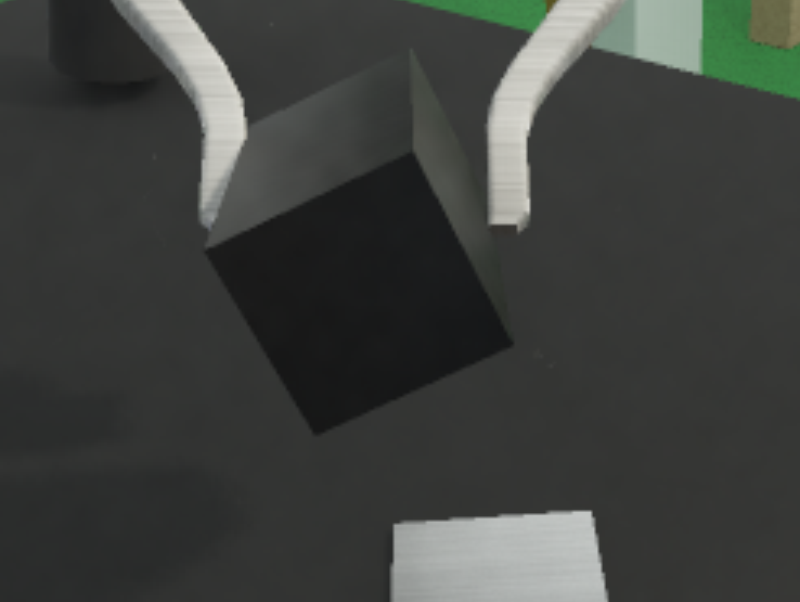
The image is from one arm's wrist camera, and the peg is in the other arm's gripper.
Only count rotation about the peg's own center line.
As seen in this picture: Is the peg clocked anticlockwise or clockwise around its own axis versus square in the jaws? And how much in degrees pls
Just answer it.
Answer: Anticlockwise, 26.7°
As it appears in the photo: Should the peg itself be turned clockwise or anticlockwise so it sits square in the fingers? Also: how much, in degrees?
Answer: Clockwise, 26.7°
